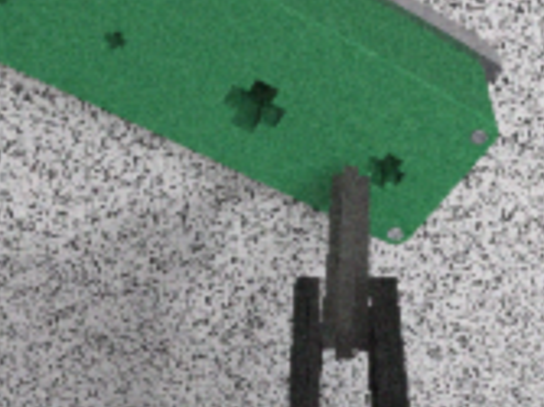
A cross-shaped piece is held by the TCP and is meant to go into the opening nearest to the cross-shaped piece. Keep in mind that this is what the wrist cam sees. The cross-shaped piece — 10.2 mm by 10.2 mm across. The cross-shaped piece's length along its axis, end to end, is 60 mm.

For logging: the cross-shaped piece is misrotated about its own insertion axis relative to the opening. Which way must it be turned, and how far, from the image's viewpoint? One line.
clockwise 30.4 degrees
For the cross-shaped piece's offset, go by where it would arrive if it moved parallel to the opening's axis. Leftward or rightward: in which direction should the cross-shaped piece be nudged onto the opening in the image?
Rightward
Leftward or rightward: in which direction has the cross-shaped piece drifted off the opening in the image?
Leftward
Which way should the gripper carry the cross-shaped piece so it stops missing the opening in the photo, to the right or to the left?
It should carry it to the right.
